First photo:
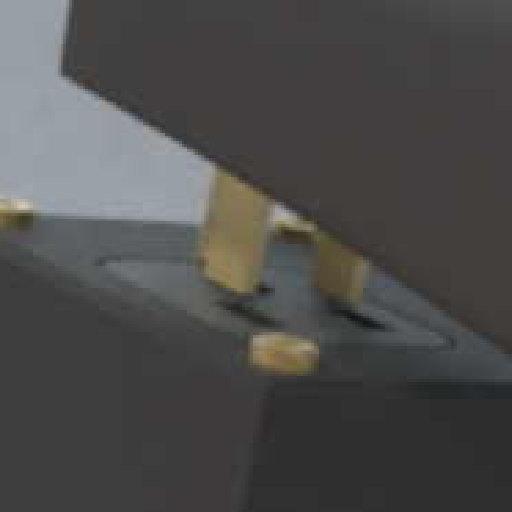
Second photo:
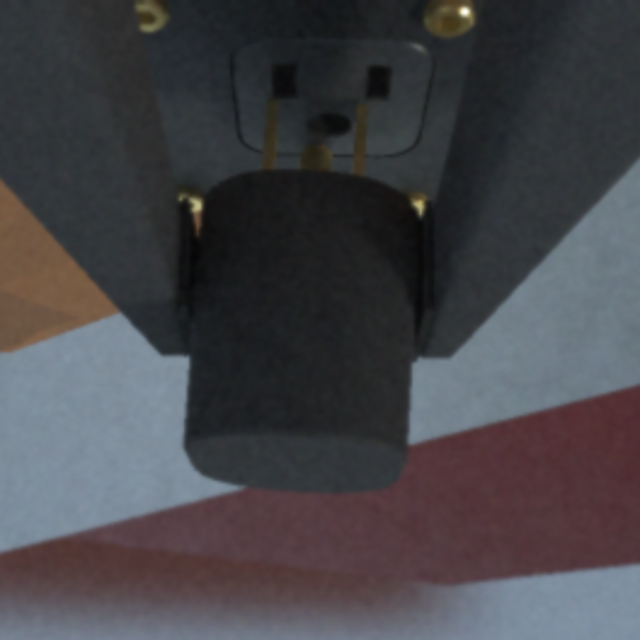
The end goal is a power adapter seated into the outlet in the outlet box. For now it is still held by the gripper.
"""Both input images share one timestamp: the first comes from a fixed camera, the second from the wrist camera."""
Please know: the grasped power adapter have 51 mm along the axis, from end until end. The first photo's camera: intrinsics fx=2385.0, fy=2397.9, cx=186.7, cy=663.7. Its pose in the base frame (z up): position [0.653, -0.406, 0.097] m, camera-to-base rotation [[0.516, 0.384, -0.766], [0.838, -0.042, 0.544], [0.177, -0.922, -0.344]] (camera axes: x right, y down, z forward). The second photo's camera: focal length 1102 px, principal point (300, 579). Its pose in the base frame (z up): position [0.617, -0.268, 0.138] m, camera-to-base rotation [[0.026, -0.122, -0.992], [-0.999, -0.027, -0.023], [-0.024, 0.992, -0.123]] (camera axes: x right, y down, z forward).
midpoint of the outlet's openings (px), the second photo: (330, 103)
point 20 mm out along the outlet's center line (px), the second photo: (327, 238)
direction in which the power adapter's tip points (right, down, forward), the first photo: [-0.20, 0.93, 0.31]
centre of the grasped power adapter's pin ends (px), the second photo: (316, 130)
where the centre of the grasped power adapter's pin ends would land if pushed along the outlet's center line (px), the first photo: (251, 284)
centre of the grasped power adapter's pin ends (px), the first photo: (252, 280)
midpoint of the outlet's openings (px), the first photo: (274, 301)
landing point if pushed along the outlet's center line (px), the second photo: (316, 128)
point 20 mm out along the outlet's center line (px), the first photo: (316, 89)
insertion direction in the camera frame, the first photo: [-0.18, 0.92, 0.34]
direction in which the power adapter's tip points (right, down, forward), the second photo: [0.06, -0.99, 0.11]
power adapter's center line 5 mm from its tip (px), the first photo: (262, 229)
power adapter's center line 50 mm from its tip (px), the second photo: (295, 462)
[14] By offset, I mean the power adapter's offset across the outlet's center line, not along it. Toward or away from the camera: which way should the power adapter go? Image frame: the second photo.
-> Toward the camera
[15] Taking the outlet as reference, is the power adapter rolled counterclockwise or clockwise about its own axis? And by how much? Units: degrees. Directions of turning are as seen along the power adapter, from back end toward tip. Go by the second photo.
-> 0.0°
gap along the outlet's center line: 0.4 mm
